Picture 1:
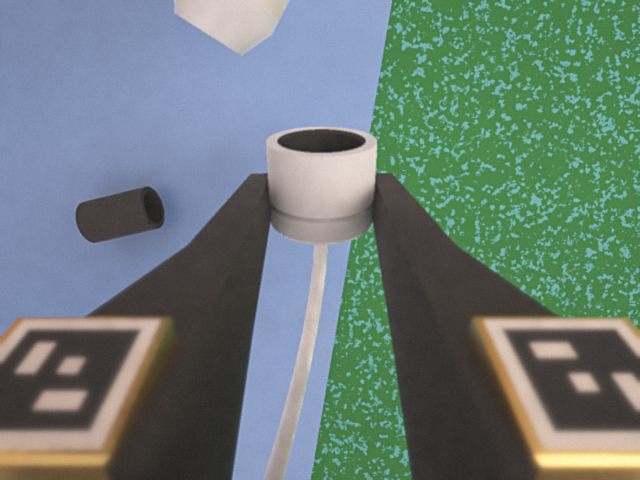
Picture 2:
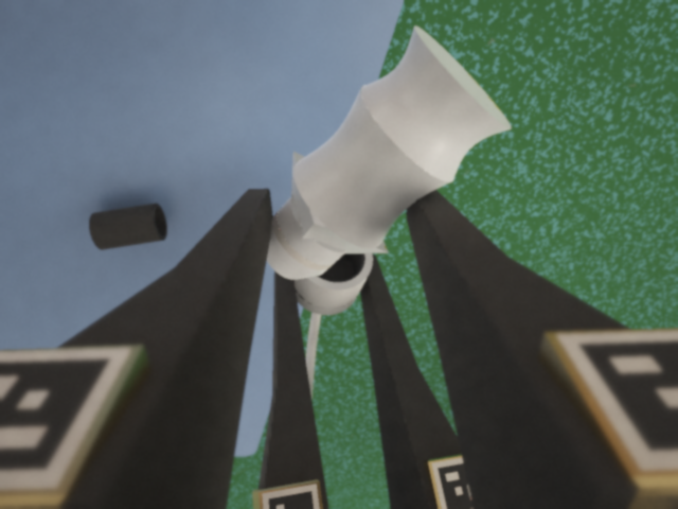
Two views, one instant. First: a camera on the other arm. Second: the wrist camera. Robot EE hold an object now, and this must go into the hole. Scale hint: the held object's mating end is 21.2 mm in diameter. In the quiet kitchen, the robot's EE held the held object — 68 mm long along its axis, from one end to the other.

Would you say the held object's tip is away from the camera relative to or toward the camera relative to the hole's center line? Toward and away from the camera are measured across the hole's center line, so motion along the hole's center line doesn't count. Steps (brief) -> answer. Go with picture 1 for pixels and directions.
Picture 1: leading end at (209, 35), hole at (321, 140)
Picture 2: leading end at (284, 259), hole at (334, 254)
Let g be the gap along the axis, d the offset away from picture 1's camera, and s the offset to the right in picture 1
s ≈ -24.1 mm
In picture 1 it looks 20.6 mm out along the axis: 0.97 g + 0.26 d + 0.03 s = 20.6
In picture 2 it looks -6.3 mm out along the axis: 0.54 g + 0.71 d + 0.46 s = -6.3
Solving: g = 25.3 mm, d = -12.5 mm
Answer: Toward
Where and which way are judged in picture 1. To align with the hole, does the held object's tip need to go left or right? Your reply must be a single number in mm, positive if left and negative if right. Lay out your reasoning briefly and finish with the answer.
Leading end at (209, 35), hole at (321, 140)
Gap along the axis ≈ 25.4 mm
Pushed straight in, it lands at (223, 157)
Its miss has a component of 98.8 px left
Scale that way ≈ 4.1 px/mm
Offset = 98.8 / 4.1 = 24.1 mm
Answer: -24.1
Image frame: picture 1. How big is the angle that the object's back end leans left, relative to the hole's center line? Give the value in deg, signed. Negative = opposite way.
-32
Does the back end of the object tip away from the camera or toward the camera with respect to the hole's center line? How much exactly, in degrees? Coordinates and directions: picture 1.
7° away
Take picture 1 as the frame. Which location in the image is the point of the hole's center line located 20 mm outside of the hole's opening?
(321, 56)
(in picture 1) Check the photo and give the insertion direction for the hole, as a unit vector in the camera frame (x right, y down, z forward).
[0.00, 0.88, 0.47]
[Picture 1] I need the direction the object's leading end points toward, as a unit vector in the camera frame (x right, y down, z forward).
[-0.52, 0.82, 0.26]
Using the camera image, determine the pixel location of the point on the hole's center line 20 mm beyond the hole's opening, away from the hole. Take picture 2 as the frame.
(346, 224)
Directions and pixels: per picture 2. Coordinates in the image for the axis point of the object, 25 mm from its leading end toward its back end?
(339, 203)
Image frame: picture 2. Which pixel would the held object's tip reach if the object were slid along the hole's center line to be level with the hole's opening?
(277, 296)
